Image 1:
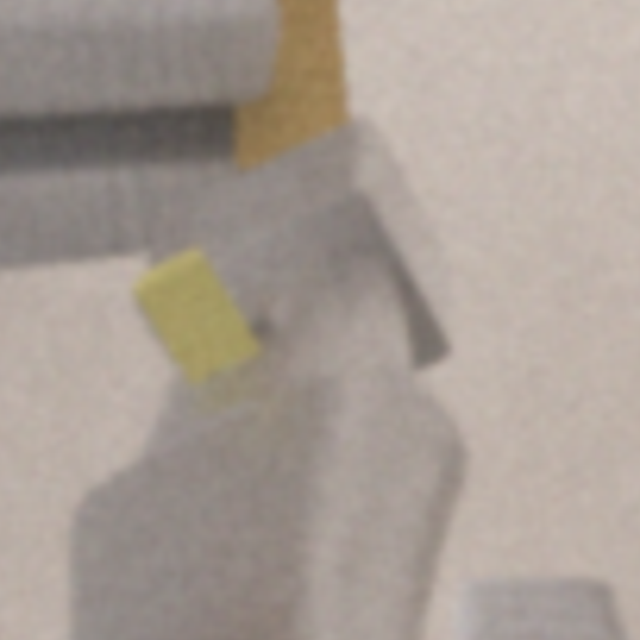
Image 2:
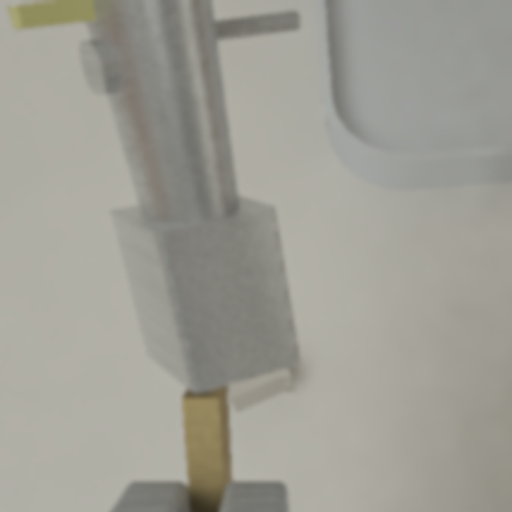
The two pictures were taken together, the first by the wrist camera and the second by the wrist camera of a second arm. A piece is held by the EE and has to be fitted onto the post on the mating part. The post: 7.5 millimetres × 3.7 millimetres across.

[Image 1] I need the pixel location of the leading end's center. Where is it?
(307, 241)
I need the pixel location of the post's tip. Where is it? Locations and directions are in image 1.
(297, 196)
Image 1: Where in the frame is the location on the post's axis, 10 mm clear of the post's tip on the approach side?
(302, 271)
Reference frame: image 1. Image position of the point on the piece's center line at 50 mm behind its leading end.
(253, 602)
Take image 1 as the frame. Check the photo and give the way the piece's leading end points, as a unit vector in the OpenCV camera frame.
[-0.11, -0.52, 0.85]
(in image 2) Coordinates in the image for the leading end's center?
(221, 360)
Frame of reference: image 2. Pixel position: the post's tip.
(205, 387)
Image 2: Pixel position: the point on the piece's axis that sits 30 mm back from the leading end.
(150, 23)
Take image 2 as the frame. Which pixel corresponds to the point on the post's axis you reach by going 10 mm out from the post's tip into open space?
(199, 287)
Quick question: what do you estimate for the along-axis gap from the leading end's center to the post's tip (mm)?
2.8 mm
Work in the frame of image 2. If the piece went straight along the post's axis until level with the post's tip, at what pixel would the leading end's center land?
(223, 386)
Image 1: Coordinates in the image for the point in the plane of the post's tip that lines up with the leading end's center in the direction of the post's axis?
(306, 221)
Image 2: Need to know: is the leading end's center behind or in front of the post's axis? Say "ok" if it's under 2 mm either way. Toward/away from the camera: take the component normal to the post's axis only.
ok
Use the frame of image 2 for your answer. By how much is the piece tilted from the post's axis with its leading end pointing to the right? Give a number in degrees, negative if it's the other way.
9
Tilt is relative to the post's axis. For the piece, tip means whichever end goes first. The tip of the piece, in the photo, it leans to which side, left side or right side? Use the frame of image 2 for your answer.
right
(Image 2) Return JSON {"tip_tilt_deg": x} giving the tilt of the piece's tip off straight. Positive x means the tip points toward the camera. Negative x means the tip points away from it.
{"tip_tilt_deg": -3}
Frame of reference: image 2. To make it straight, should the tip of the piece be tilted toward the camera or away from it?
The tip should be tilted 3° toward the camera.
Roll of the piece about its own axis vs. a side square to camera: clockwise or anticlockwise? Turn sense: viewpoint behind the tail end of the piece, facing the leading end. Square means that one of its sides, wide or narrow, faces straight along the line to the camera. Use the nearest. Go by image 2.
anticlockwise
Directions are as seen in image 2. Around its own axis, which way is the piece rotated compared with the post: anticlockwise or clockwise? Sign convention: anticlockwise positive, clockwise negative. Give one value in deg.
28
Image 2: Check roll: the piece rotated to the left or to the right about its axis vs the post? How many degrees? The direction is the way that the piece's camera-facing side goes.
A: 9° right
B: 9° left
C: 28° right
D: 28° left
C
